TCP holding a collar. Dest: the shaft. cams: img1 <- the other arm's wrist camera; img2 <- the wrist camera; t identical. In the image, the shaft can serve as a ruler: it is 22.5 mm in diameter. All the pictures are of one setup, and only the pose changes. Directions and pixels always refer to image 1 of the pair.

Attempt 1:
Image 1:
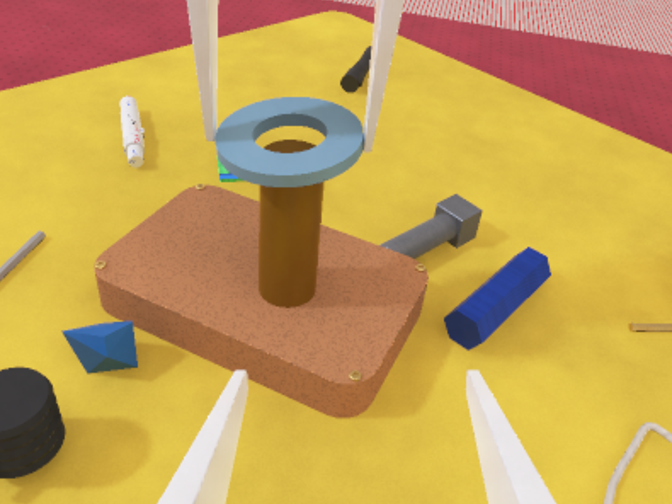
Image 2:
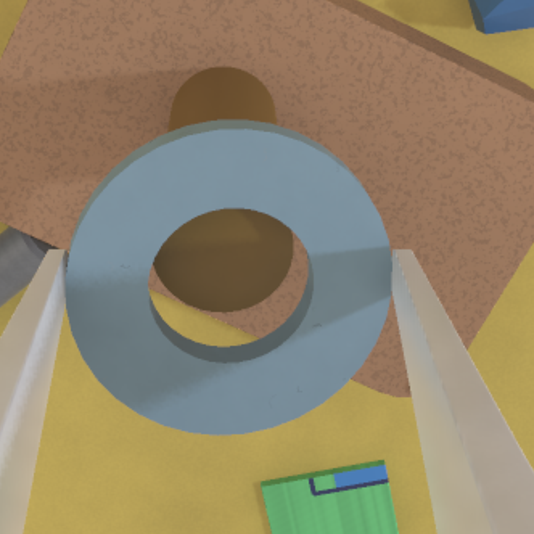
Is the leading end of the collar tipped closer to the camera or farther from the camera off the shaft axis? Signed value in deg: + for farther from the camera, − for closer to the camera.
2
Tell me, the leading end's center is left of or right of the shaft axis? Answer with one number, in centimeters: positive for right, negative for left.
-0.09
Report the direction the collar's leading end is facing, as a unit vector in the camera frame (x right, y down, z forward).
[0.00, 0.78, 0.63]

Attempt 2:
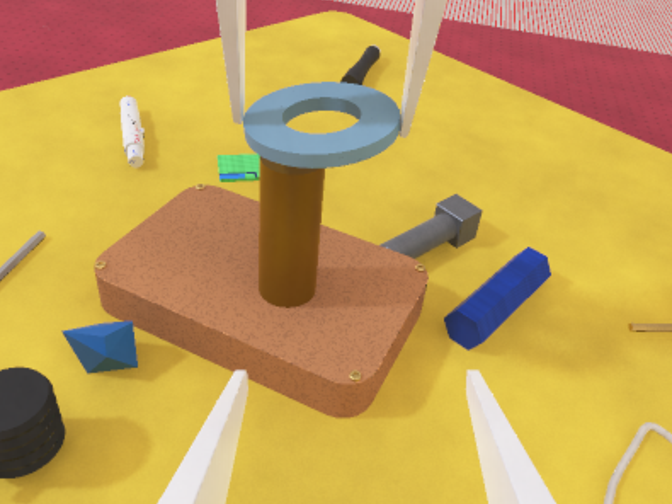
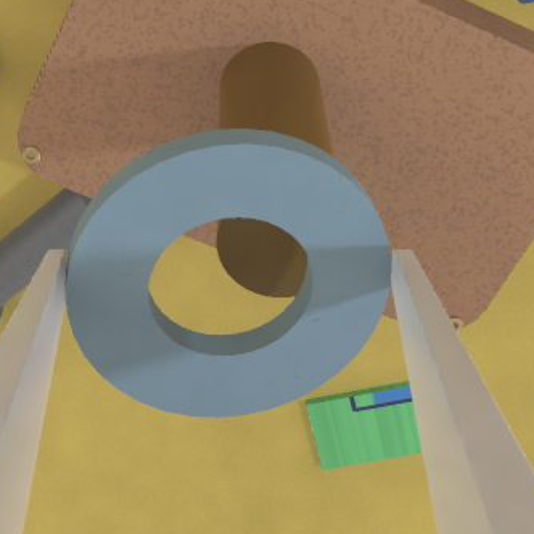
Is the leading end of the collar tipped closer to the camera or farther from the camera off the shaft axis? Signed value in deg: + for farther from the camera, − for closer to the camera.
-1
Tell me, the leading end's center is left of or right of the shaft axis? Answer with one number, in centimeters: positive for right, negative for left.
0.91
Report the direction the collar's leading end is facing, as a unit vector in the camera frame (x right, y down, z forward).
[0.03, 0.81, 0.59]

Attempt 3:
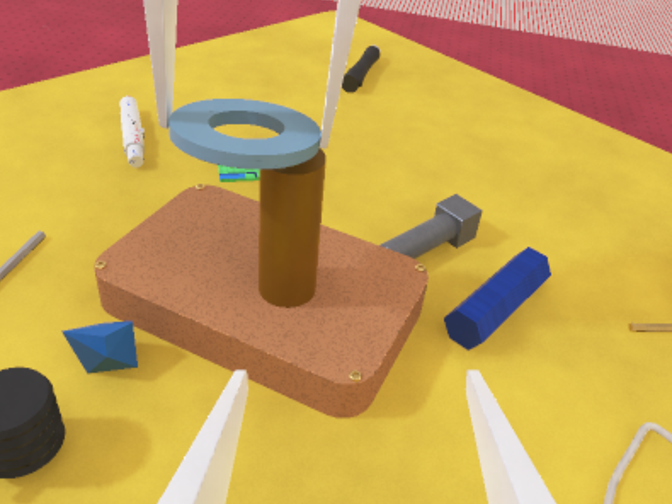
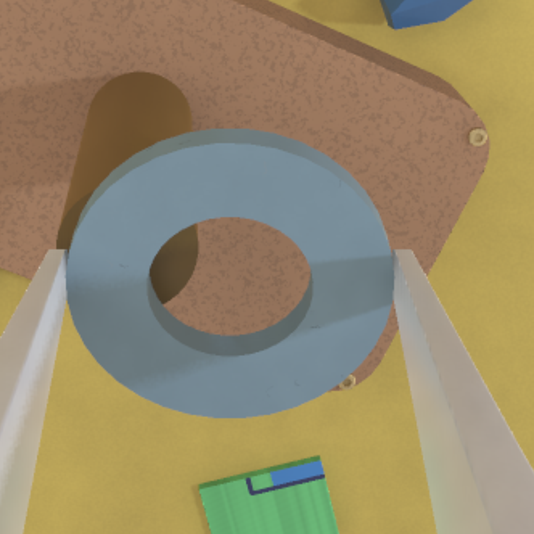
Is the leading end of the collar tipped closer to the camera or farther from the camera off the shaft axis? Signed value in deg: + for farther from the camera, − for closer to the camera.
-8
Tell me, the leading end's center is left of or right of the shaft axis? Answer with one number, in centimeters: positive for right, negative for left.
-1.57
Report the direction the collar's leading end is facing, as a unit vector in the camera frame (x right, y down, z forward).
[-0.15, 0.87, 0.47]

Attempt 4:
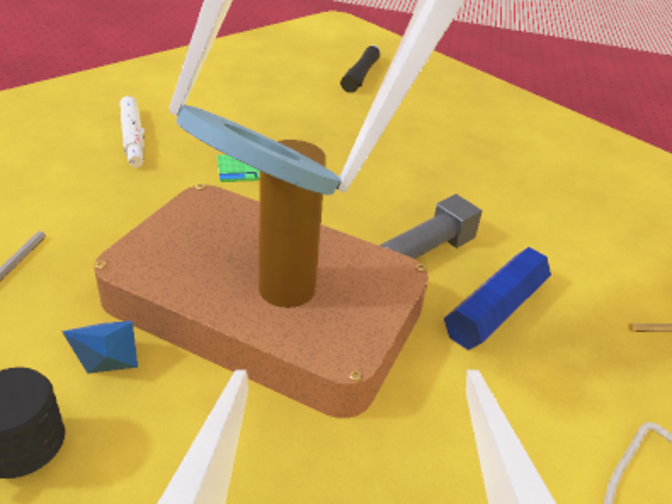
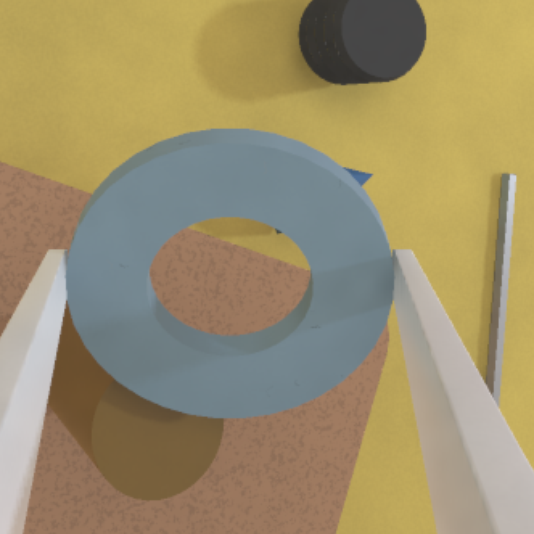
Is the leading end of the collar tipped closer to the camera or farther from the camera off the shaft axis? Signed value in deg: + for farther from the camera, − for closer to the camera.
-26
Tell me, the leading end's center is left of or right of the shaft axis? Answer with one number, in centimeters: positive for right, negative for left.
-1.11
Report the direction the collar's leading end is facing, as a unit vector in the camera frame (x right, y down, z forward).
[-0.44, 0.89, 0.13]

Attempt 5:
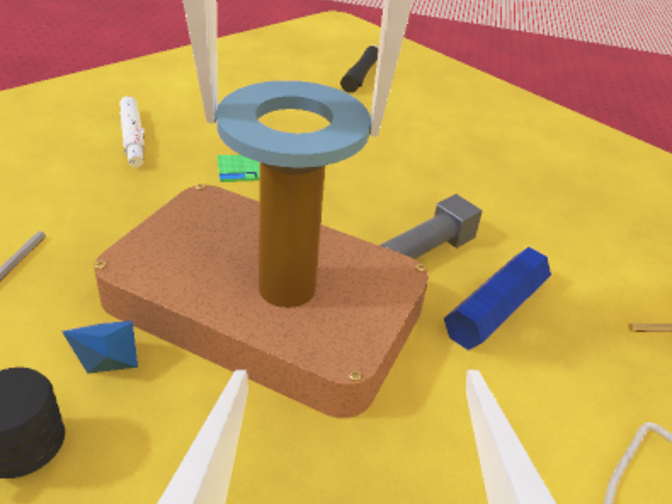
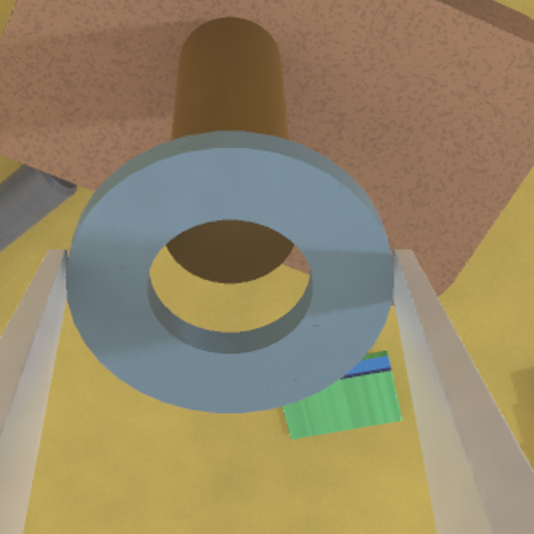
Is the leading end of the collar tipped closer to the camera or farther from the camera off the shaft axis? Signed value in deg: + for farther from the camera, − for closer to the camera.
0
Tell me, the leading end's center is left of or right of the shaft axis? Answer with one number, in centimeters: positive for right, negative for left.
0.00
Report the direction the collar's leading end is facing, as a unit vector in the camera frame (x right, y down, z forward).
[-0.09, 0.80, 0.60]

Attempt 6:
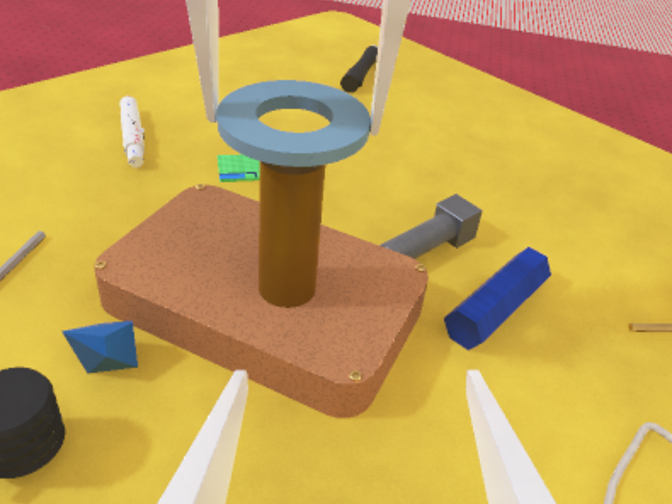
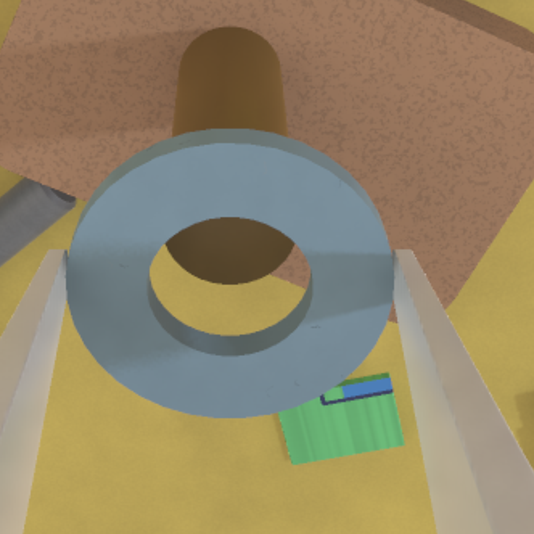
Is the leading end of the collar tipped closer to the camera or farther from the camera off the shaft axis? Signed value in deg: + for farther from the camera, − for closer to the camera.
0
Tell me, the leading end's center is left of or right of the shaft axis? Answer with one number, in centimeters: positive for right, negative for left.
0.00
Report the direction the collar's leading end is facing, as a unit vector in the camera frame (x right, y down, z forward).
[-0.10, 0.80, 0.60]
